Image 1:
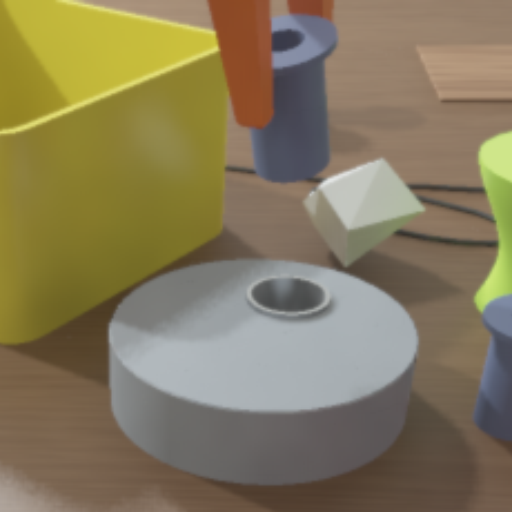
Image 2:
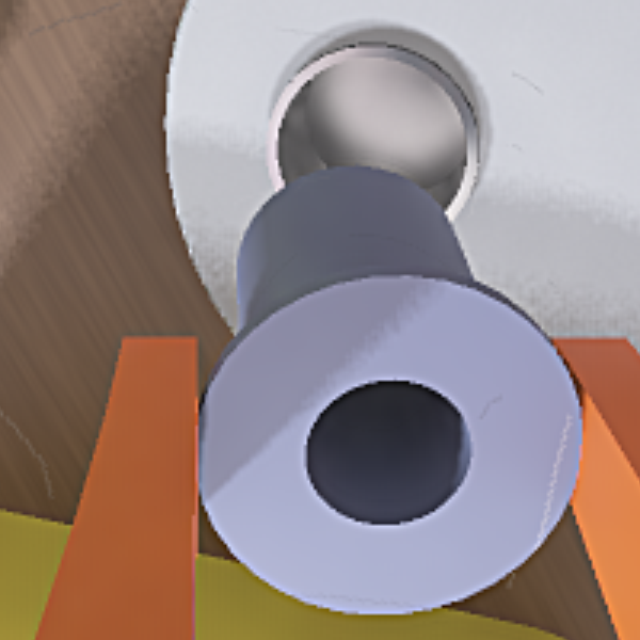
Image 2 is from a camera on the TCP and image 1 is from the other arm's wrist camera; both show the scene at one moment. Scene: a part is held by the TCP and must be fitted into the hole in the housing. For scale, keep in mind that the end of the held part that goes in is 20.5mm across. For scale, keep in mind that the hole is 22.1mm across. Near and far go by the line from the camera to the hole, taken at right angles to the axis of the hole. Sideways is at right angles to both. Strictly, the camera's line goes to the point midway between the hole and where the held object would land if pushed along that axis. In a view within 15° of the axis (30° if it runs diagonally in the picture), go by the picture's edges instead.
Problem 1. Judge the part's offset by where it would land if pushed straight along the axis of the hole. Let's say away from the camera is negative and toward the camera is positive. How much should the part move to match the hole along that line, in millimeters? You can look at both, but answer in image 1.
-2.2 mm
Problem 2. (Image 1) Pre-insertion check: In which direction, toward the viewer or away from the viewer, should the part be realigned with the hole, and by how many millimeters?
Away from the viewer, 2.2 mm
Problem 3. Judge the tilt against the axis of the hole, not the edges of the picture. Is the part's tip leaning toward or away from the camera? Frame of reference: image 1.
It's leaning away from the camera.
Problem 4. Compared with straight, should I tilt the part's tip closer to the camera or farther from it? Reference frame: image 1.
Closer to the camera.
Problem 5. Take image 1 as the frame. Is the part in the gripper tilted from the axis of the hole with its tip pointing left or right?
right
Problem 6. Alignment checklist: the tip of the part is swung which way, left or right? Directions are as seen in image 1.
right
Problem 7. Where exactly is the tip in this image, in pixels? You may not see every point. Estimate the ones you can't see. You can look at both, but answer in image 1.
(292, 161)
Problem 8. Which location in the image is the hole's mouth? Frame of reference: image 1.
(288, 294)
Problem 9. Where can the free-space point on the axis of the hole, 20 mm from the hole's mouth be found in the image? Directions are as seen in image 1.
(294, 230)
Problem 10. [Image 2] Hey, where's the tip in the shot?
(348, 272)
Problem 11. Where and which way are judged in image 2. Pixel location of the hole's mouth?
(371, 152)
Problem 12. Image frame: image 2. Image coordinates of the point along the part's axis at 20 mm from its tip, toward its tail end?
(369, 370)
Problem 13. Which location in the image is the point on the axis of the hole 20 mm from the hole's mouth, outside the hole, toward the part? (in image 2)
(347, 198)
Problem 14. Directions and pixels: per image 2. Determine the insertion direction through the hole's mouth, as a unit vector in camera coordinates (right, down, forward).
[0.22, -0.34, 0.92]
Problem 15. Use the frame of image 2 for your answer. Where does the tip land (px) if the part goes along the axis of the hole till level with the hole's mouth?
(396, 163)
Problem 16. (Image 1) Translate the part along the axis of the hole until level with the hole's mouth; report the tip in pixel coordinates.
(280, 297)
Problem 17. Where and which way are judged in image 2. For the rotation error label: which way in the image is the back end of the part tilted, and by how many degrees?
Right, 13°
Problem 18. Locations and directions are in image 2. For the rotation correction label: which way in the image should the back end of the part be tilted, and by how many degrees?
Left, 13°
